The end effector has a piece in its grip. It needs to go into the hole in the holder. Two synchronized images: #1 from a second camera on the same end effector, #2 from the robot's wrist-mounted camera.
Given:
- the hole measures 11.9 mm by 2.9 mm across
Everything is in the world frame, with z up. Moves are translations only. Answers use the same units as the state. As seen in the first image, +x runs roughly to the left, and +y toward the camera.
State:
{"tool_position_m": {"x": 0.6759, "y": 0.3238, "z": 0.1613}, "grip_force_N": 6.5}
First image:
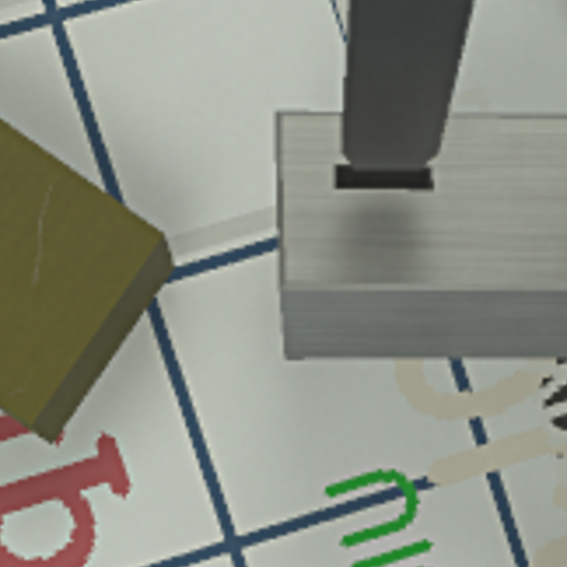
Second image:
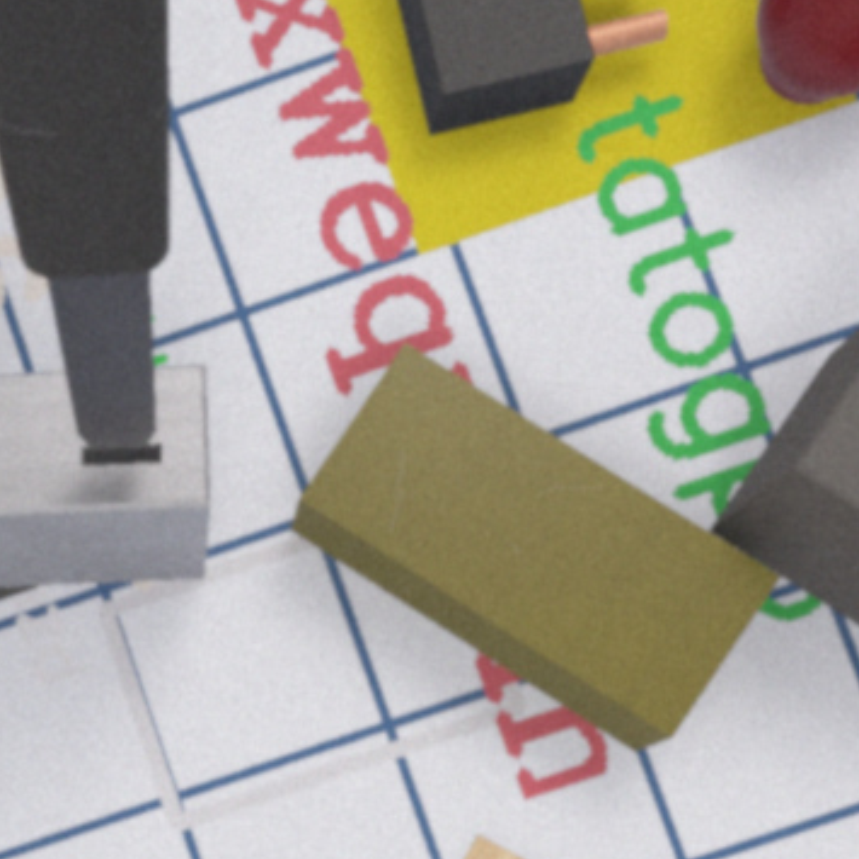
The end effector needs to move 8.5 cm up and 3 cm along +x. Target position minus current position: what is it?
{"x": 0.0300, "y": 0.0000, "z": 0.0850}
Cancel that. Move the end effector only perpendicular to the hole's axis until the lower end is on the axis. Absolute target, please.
{"x": 0.6761, "y": 0.3239, "z": 0.1613}
